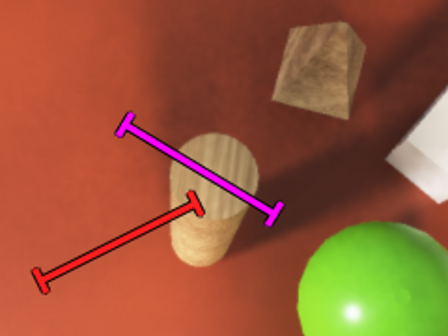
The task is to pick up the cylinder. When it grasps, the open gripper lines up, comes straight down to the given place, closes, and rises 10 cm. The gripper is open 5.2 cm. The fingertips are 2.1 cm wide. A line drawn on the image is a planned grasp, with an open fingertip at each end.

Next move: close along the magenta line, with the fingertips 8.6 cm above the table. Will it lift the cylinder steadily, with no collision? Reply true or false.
true
